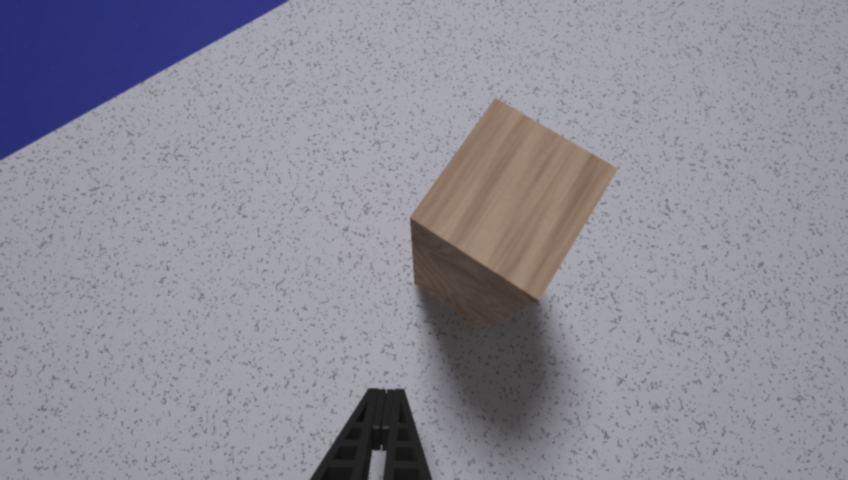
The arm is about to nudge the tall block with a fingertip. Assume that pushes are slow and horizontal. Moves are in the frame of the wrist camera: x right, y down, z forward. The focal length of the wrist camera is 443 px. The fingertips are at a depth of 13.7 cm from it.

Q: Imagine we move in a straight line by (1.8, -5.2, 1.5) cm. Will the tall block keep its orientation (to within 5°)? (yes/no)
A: no

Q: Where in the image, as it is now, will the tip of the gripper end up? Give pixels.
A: (441, 231)

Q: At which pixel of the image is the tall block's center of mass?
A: (487, 242)
